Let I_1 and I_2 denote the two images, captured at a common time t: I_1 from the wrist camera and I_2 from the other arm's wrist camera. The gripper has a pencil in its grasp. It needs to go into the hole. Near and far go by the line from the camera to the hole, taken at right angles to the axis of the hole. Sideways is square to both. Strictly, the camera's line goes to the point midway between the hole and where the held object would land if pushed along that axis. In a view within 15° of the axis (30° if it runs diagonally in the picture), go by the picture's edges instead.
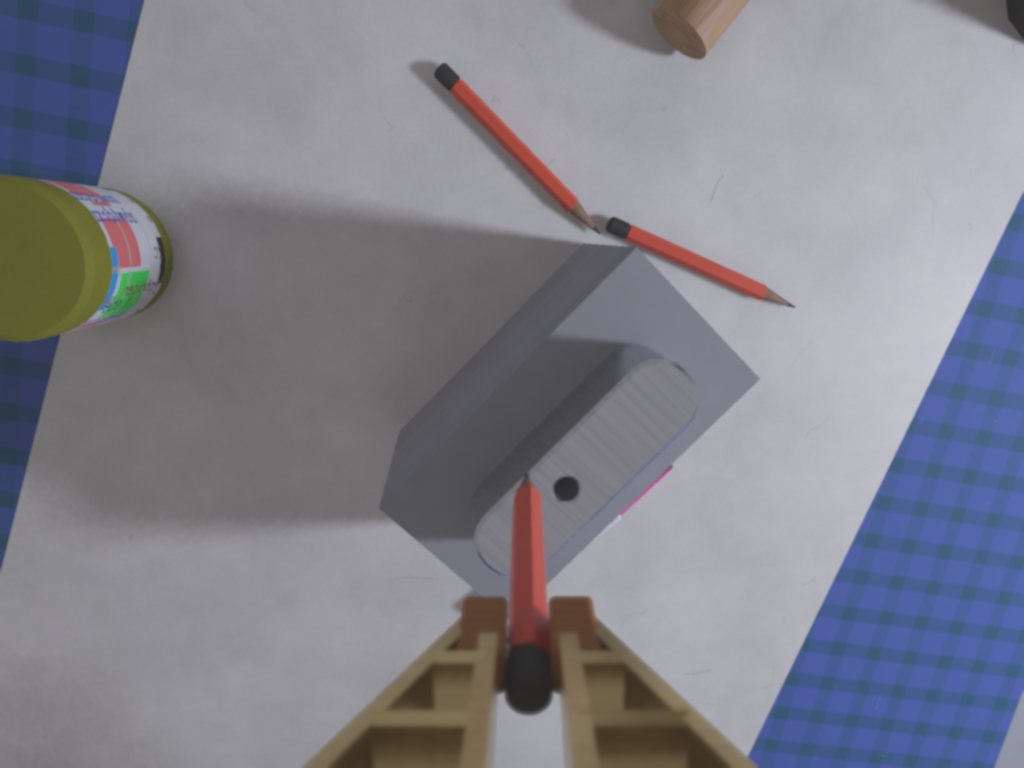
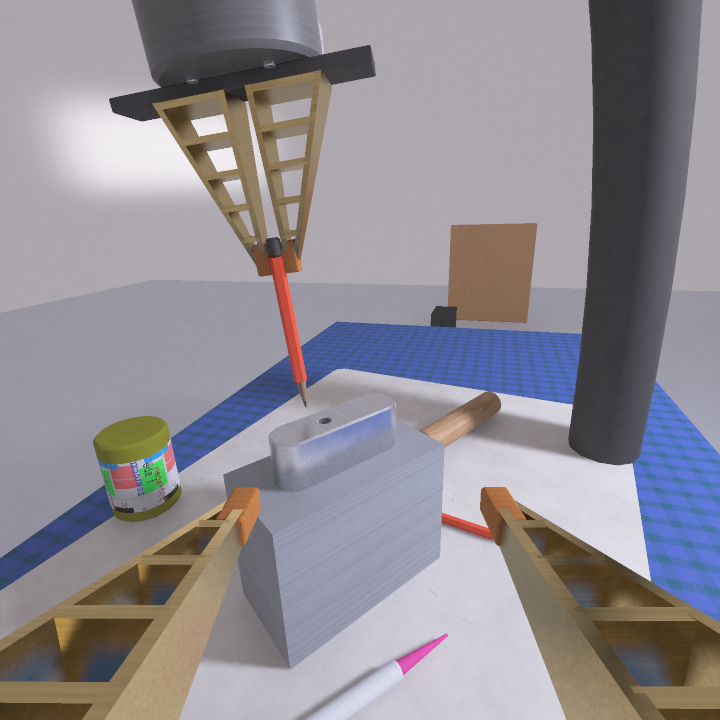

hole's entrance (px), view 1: [566, 490]
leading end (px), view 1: [526, 474]
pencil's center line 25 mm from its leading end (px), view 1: [527, 510]
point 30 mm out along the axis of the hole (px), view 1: [586, 534]
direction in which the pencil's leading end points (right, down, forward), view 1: [0.02, -0.22, 0.97]
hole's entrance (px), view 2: [324, 420]
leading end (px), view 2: [305, 407]
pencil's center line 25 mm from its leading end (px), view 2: [297, 366]
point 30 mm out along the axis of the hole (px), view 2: [321, 369]
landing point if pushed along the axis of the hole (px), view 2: [306, 413]
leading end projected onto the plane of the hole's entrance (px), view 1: [525, 469]
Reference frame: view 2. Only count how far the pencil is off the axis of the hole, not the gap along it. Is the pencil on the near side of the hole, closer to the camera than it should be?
No
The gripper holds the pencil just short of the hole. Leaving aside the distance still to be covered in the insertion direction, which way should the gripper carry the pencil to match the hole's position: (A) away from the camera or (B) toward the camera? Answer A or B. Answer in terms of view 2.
B
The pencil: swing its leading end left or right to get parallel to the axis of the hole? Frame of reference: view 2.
left
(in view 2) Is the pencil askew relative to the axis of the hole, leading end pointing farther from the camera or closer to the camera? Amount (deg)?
1° closer
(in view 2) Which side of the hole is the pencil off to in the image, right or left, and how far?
Left, 9.8 mm
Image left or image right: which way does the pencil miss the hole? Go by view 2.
Image left
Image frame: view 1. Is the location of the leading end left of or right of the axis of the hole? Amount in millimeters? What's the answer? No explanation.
8.9 mm left
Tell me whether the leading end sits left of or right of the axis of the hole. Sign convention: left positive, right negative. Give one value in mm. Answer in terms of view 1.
8.9
